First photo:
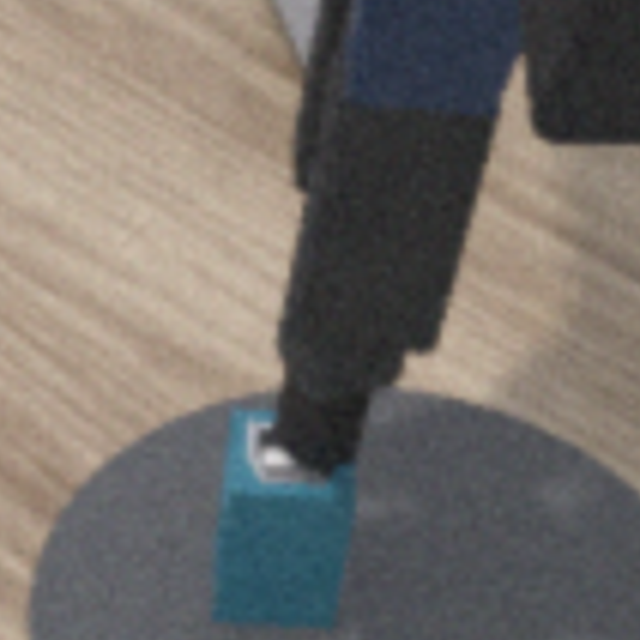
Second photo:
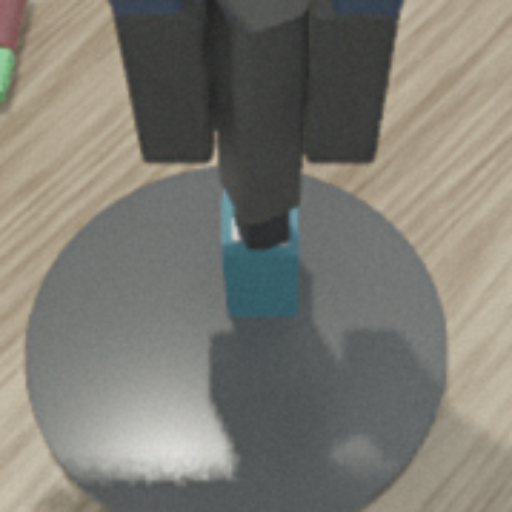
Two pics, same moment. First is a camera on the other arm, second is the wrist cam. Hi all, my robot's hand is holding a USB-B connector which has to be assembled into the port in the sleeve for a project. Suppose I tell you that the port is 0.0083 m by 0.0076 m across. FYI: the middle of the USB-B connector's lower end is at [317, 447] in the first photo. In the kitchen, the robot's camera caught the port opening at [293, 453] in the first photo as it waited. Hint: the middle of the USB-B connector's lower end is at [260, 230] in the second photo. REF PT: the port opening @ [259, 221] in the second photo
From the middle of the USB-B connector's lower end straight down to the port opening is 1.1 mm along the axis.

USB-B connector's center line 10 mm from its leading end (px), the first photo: [333, 378]
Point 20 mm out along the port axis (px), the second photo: [257, 145]
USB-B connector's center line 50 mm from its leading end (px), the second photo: [257, 11]
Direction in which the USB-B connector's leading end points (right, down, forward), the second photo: [0.00, 0.31, 0.95]
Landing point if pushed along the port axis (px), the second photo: [260, 233]
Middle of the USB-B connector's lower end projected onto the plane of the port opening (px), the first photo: [316, 454]
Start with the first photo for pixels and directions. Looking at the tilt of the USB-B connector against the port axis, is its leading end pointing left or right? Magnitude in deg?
Left, 3°
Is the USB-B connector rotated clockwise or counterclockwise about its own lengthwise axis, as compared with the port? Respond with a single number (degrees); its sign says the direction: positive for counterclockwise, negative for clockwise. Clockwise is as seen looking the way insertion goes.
25
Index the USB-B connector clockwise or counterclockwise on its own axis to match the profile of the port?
Clockwise
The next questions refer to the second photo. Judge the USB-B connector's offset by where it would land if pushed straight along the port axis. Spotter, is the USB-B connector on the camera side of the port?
Yes
